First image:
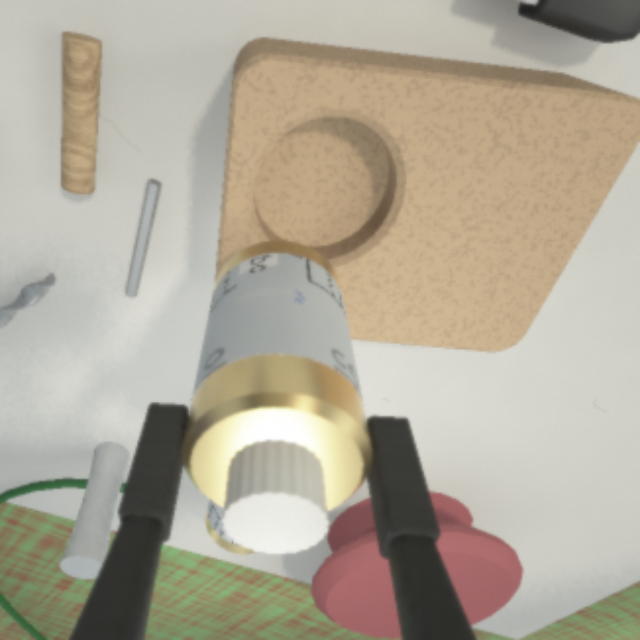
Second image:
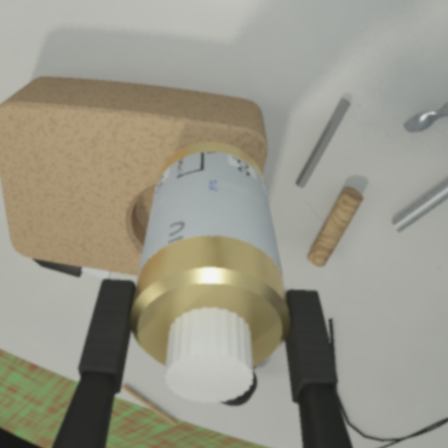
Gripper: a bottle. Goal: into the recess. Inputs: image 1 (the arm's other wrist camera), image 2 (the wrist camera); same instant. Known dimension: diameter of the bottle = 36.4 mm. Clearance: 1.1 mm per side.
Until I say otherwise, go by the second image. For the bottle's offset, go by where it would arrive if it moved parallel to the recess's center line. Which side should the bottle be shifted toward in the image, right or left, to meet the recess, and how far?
Left, 9 mm
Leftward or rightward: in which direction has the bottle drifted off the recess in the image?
Rightward
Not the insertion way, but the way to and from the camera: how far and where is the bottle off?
26 mm too close to the camera
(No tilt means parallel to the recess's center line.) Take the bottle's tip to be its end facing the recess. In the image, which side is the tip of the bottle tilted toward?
Left
